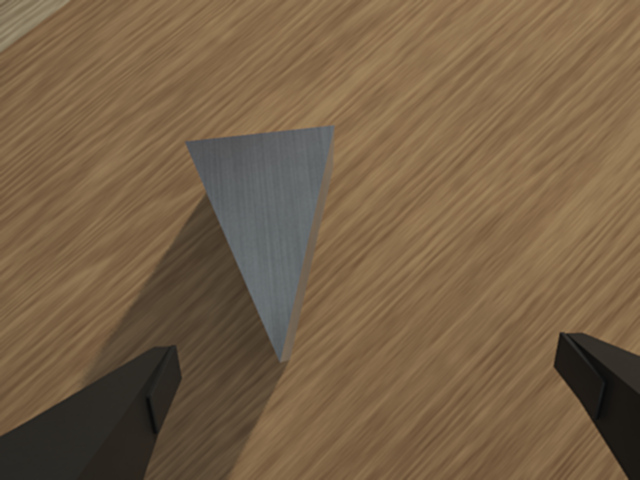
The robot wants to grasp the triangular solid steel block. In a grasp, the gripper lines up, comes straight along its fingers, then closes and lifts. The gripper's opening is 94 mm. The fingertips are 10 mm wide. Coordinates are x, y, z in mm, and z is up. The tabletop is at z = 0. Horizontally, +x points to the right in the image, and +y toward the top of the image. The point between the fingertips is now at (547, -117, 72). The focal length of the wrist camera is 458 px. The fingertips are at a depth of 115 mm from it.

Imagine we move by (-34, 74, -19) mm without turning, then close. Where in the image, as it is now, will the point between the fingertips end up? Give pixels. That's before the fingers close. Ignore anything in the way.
(252, 121)

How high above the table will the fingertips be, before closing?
53 mm

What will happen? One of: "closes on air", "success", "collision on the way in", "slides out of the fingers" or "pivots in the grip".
closes on air

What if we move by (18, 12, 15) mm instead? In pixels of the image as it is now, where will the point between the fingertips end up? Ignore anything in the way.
(450, 299)

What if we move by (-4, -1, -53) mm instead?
(343, 355)

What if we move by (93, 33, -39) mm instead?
(625, 254)
